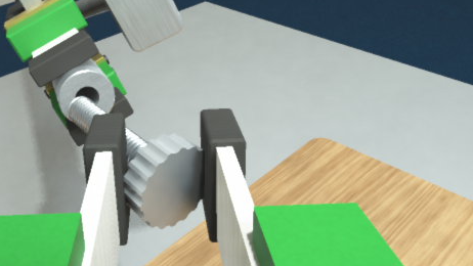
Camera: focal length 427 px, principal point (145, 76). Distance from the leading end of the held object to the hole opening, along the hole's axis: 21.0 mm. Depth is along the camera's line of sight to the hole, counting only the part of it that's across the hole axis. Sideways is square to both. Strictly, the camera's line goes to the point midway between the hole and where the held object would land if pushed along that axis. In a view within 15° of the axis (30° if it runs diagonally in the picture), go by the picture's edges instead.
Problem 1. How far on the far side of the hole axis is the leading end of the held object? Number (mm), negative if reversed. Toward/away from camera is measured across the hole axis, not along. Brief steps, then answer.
Tip at (79, 108), hole at (87, 98)
Gap along the axis ≈ 21.0 mm
Pushed straight in, it lands at (70, 89)
Its miss has a component of 15.3 px to the near side
Scale that way ≈ 2.84 px/mm
Offset = 15.3 / 2.84 = 5.4 mm
Answer: -5.4

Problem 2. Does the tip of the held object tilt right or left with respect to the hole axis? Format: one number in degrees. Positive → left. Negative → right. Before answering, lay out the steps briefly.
Tip at (79, 108)
30 mm back along its center line: (138, 156)
If it were straight, that would be at (97, 150)
The difference has a component of 34.3 px right
At about 4.43 px/mm, that's 34.3 / 4.43 = 7.7 mm
Its rear end leans asin(7.7 / 30) = 15° that way, so its tip points left
Answer: 15

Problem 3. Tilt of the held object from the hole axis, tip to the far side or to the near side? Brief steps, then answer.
Tip at (79, 108)
30 mm back along its center line: (138, 156)
If it were straight, that would be at (97, 150)
The difference has a component of 28.1 px to the far side
At about 3.94 px/mm, that's 28.1 / 3.94 = 7.1 mm
Its rear end leans asin(7.1 / 30) = 14° that way, so its tip points to the near side
Answer: near side
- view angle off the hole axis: 19°
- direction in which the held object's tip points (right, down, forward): [-0.58, -0.32, 0.75]
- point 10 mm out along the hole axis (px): (92, 107)
